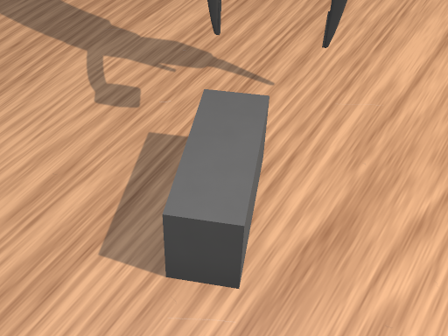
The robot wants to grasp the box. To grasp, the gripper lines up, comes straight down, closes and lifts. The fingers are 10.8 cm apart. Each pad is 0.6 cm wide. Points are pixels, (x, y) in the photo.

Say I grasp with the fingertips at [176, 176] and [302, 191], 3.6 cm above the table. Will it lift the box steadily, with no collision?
Yes.
